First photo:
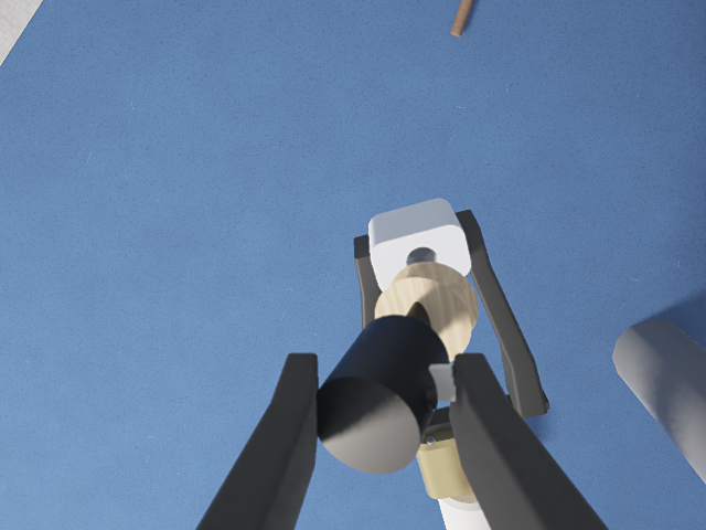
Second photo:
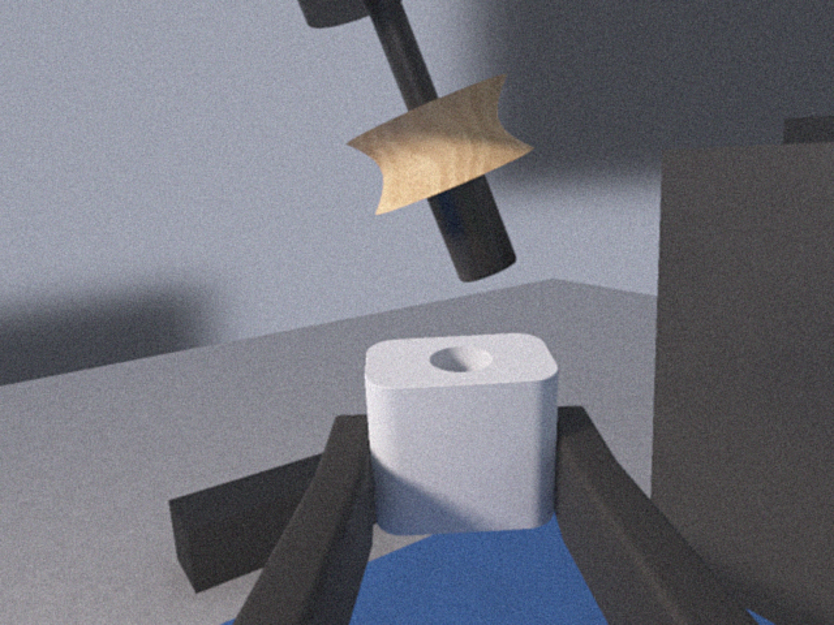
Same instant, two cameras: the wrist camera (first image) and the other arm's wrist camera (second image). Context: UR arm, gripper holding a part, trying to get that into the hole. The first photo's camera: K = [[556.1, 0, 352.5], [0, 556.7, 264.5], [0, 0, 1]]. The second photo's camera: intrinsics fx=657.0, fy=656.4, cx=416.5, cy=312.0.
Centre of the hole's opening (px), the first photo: (422, 261)
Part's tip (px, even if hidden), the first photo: (444, 283)
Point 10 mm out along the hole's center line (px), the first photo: (425, 271)
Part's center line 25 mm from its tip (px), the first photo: (428, 310)
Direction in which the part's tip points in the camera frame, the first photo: [0.36, -0.37, 0.86]
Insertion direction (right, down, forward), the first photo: [0.00, -0.41, 0.91]
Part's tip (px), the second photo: (488, 270)
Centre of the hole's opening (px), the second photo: (460, 358)
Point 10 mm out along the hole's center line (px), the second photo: (459, 316)
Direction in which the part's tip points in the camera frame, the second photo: [0.38, 0.90, 0.21]
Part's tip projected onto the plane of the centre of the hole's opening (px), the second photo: (489, 360)
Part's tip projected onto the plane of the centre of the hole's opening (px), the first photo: (437, 262)

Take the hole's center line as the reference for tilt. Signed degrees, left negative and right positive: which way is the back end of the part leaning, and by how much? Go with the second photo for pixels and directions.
-21°

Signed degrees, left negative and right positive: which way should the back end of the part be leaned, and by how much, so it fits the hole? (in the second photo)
+21°

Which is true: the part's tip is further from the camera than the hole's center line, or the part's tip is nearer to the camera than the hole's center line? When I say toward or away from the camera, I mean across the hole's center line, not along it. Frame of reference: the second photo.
Nearer

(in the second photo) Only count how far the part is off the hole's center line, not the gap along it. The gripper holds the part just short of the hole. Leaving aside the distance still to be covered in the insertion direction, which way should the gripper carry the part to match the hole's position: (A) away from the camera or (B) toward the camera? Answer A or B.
A

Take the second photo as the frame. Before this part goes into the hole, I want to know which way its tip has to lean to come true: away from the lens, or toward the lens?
Away from the lens

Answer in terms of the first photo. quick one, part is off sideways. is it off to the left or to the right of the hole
to the right

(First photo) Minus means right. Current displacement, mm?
-6.0 mm

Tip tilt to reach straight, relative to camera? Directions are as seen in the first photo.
8° toward the camera.

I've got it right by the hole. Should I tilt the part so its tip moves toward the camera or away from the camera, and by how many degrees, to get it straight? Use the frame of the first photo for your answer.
Tip toward the camera, 8°
